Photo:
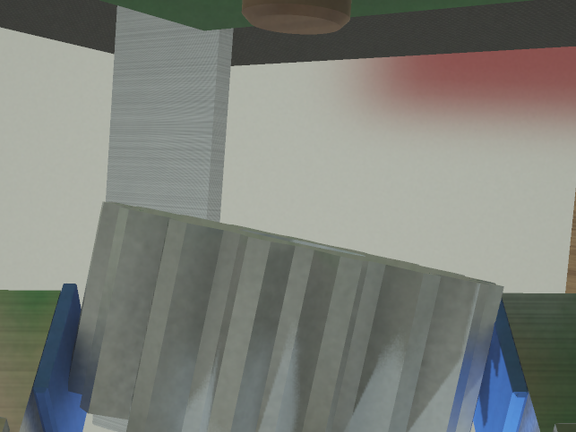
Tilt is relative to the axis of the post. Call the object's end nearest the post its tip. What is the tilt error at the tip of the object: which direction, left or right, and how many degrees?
Right, 8°

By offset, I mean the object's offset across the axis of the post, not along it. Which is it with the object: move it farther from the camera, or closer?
Move it closer to the camera, 2.7 mm.

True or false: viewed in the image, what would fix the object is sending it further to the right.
False

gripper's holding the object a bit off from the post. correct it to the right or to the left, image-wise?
to the left
